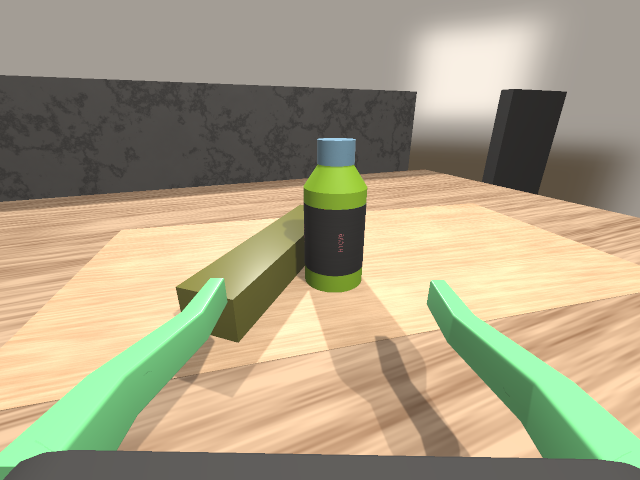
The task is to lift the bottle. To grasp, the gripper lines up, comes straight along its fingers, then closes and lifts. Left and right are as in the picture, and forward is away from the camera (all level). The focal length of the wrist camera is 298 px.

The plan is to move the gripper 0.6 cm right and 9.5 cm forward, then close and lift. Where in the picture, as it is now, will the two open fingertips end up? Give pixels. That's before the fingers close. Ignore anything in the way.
(267, 225) and (395, 226)

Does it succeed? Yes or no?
Yes
